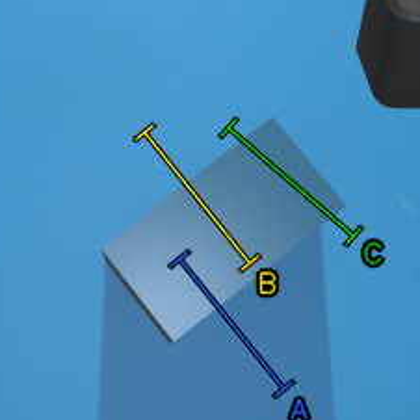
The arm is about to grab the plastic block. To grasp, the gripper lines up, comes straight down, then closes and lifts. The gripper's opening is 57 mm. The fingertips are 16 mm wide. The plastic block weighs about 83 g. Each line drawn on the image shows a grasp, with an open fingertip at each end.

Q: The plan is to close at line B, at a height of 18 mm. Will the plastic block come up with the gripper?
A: No
